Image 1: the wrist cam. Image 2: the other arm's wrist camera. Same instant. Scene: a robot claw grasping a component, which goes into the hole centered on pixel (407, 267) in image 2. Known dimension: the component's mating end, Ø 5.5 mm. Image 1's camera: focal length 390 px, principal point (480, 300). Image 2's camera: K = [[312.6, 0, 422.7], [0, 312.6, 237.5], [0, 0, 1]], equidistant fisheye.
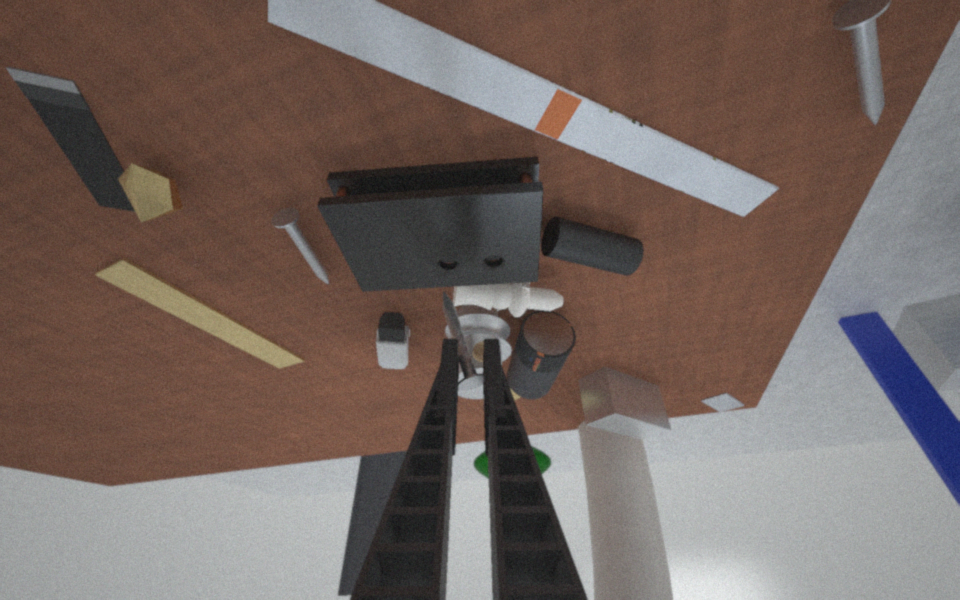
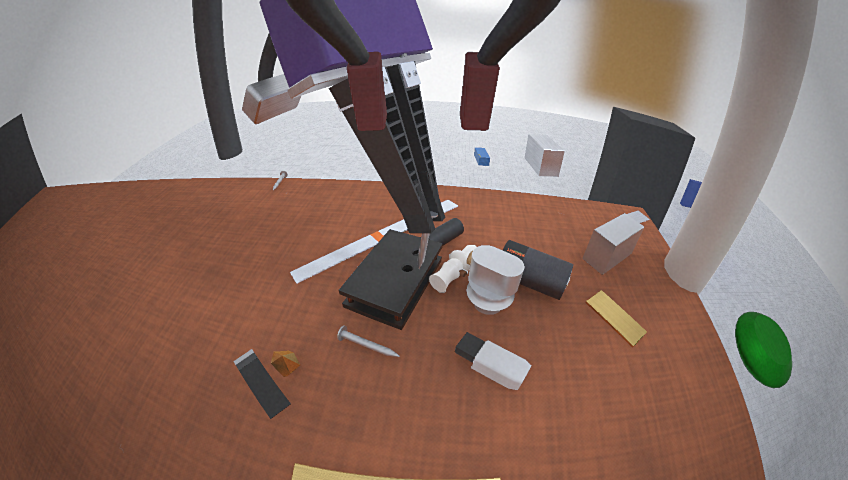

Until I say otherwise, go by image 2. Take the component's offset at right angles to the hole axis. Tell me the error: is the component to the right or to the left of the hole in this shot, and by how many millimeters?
To the right, 8.9 millimeters

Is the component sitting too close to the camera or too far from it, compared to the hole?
Too close

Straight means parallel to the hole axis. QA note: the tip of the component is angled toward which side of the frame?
Left

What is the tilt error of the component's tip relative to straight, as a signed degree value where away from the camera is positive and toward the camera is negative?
-14°

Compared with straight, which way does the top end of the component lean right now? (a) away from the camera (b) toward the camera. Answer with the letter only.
a
